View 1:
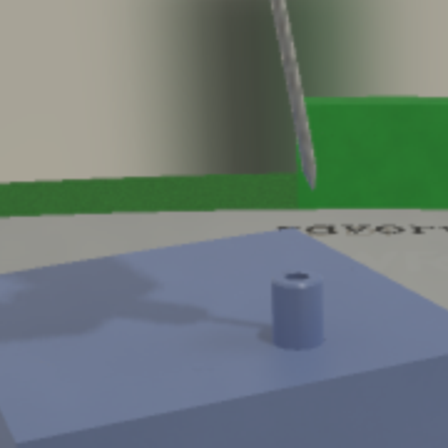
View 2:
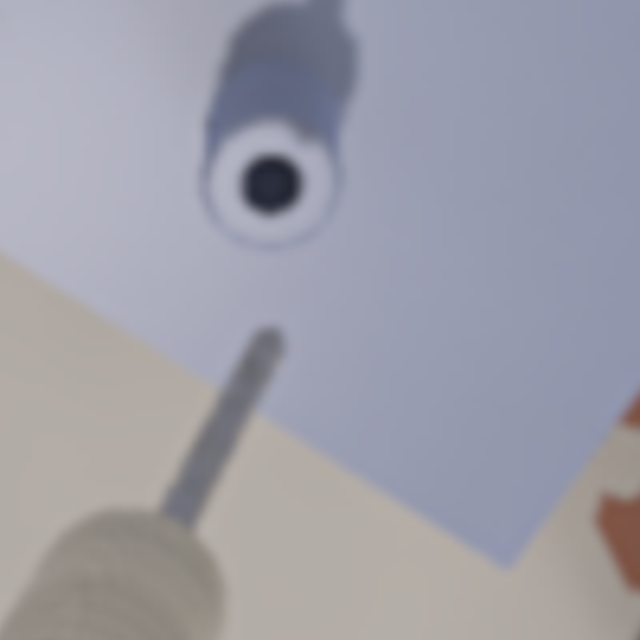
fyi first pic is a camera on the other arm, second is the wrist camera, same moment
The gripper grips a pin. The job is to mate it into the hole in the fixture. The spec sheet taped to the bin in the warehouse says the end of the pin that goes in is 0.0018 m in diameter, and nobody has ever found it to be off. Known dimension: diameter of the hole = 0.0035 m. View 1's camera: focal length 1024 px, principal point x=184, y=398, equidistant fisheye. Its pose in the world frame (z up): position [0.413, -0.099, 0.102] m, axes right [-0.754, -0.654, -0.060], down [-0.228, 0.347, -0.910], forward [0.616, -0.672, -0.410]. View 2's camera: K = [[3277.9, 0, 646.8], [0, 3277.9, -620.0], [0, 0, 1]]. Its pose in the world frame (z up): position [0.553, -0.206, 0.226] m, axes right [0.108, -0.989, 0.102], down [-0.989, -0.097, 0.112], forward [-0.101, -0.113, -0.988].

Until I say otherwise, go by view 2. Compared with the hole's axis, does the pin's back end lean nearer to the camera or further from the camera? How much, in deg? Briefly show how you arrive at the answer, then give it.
Leading end at x=276, y=328
30 mm back along its center line: x=145, y=575
If it were straight, that would be at x=269, y=627
The difference has a component of 47.4 px nearer to the camera
At about 23.9 px/mm, that's 47.4 / 23.9 = 2.0 mm
Its back end leans asin(2.0 / 30) = 4° that way, so its leading end points further from the camera
=> nearer, 4 degrees
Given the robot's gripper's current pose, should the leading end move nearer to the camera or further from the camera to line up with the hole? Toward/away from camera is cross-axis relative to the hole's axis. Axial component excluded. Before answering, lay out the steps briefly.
View 2: leading end at x=276, y=328, hole at x=271, y=184
View 1: leading end at x=313, y=189, hole at x=296, y=276
Let g be the gap along the axis, d the offset away from view 2's camera, and s the offset to the right in view 2
s ≈ 0.5 mm
In view 2 it looks 6.8 mm out along the axis: 0.34 g + 0.94 d = 6.8
In view 1 it looks 11.7 mm out along the axis: 0.95 g - 0.16 d + 0.26 s = 11.7
Solving: g = 12.6 mm, d = 2.7 mm
=> nearer
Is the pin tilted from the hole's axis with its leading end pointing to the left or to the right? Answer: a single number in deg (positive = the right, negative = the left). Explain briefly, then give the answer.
Leading end at x=276, y=328
30 mm back along its center line: x=145, y=575
If it were straight, that would be at x=269, y=627
The difference has a component of 125.5 px to the left
At about 25.28 px/mm, that's 125.5 / 25.28 = 5.0 mm
Its back end leans asin(5.0 / 30) = 10° that way, so its leading end points to the right
=> 10
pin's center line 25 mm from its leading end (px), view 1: x=279, y=8
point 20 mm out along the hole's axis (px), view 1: x=292, y=135
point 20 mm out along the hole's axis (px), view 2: x=266, y=336
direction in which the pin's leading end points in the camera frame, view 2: [0.06, -0.04, 1.00]
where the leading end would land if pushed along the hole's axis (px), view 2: x=279, y=233
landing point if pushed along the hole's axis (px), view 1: x=314, y=278
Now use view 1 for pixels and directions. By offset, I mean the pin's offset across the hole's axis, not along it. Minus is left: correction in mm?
-2.5 mm
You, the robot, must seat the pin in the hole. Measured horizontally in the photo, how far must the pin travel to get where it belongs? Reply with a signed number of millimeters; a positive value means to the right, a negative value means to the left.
-2.5 mm
